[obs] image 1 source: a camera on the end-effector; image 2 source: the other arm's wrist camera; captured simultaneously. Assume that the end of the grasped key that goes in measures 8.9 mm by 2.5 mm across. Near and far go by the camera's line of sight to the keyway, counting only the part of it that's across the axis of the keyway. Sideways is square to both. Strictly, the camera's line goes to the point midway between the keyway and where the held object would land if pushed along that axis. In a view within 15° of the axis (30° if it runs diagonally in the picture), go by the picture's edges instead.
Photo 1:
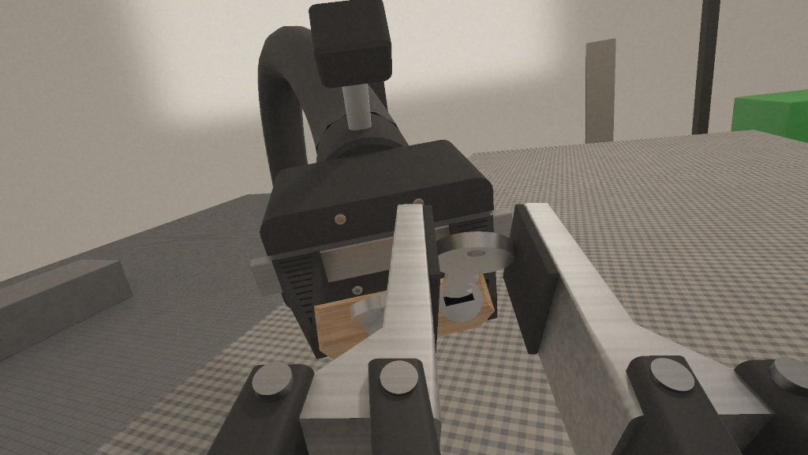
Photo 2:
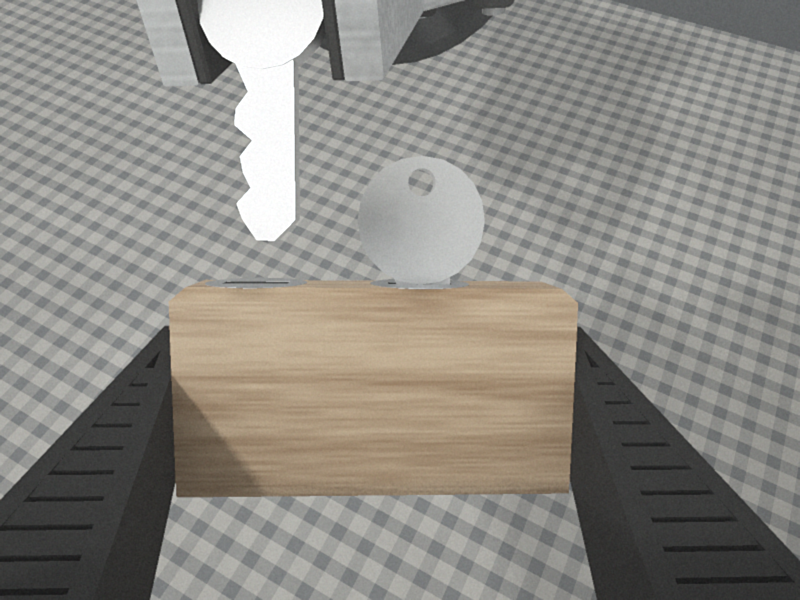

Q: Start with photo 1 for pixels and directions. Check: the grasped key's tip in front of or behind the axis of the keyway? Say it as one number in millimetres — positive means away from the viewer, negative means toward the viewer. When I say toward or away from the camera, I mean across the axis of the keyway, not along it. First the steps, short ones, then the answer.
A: Photo 1: tip at (455, 293), keyway at (458, 298)
Photo 2: tip at (268, 239), keyway at (256, 282)
Let g be the gap along the axis, d the offset away from photo 1's camera, and s the offset to the right in photo 1
s ≈ -1.7 mm
In photo 1 it looks 0.8 mm out along the axis: 0.28 g + 0.96 d + 0.02 s = 0.8
In photo 2 it looks 6.3 mm out along the axis: 0.99 g - 0.07 d + 0.08 s = 6.3
Solving: g = 6.4 mm, d = -1.0 mm
=> -1.0
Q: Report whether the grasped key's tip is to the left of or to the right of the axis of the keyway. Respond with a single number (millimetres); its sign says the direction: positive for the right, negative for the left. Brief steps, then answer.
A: Tip at (455, 293), keyway at (458, 298)
Gap along the axis ≈ 6.4 mm
Pushed straight in, it lands at (452, 298)
Its miss has a component of 5.3 px to the left
Scale that way ≈ 3.19 px/mm
Offset = 5.3 / 3.19 = 1.7 mm
=> -1.7
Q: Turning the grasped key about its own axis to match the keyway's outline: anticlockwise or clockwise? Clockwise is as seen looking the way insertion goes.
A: anticlockwise
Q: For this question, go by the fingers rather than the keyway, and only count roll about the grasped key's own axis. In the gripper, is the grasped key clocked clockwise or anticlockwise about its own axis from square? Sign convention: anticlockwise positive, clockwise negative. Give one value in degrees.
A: 0
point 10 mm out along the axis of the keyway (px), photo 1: (463, 290)
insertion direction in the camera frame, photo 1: [0.00, 0.41, 0.91]
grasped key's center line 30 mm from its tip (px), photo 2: (265, 26)
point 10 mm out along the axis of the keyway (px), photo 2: (255, 215)
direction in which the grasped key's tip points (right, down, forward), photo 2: [-0.01, 0.99, 0.14]
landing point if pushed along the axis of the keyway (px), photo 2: (269, 283)
